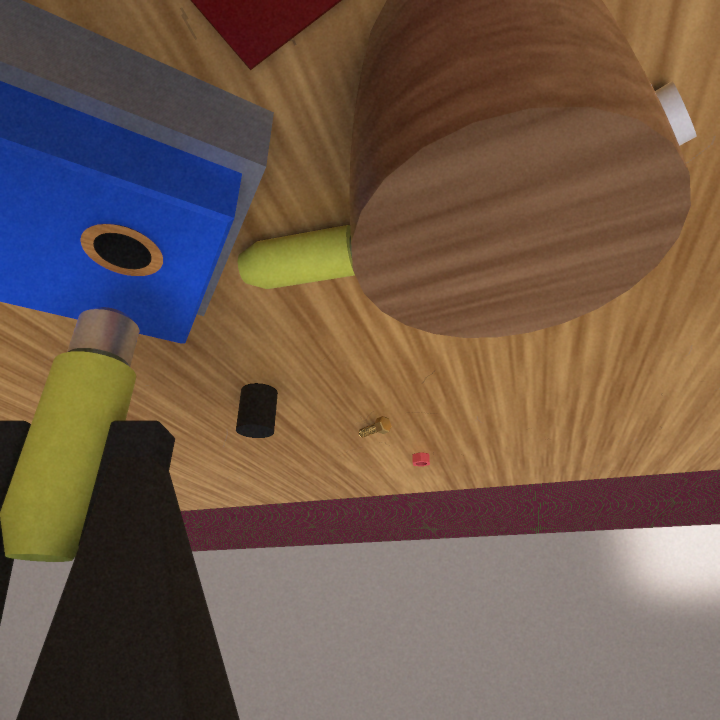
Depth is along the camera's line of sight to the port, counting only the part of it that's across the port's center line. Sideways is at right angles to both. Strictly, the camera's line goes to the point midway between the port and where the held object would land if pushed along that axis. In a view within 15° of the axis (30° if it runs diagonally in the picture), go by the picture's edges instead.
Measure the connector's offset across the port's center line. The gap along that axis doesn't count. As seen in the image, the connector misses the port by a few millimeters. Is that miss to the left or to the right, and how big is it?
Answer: To the right, 1.8 mm

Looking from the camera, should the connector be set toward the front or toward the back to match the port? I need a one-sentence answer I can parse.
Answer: It should be set toward the front.
